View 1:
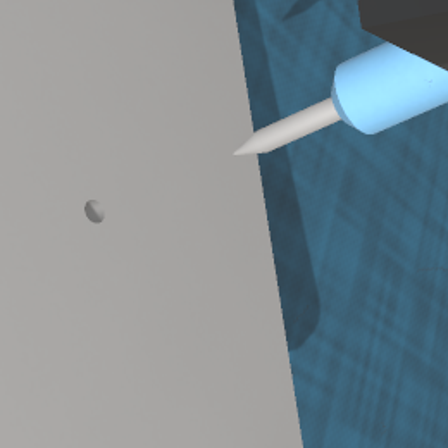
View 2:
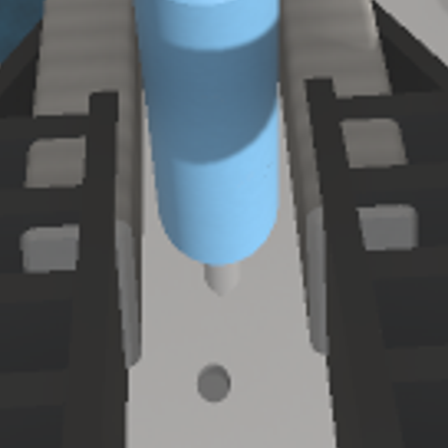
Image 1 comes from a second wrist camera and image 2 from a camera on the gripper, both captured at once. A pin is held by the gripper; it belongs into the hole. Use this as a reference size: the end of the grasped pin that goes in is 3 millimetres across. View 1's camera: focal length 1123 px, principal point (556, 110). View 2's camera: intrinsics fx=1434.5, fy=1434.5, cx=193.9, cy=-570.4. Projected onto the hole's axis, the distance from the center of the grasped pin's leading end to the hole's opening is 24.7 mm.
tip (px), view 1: (234, 153)
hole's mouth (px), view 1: (94, 211)
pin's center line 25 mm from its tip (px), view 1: (398, 80)
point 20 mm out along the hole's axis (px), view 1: (206, 164)
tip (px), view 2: (223, 294)
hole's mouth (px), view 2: (213, 382)
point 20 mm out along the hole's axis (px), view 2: (219, 313)
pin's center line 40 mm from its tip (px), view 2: (210, 69)
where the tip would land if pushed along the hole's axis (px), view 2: (215, 383)
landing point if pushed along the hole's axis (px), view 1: (94, 212)
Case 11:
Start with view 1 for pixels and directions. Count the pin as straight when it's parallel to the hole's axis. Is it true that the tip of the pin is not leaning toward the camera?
No
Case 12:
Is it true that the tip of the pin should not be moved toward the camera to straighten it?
Yes
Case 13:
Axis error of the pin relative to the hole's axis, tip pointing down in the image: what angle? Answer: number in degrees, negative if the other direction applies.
1
